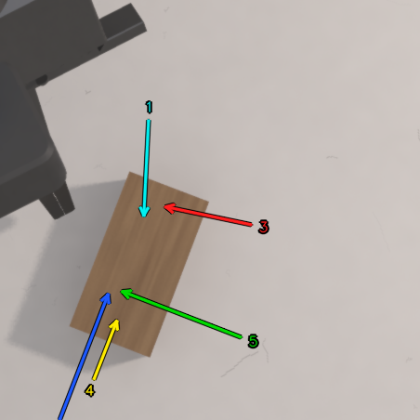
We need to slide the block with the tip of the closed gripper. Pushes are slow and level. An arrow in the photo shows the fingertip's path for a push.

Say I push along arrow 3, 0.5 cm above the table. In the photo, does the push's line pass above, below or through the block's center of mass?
Above it

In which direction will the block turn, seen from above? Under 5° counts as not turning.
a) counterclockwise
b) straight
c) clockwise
a
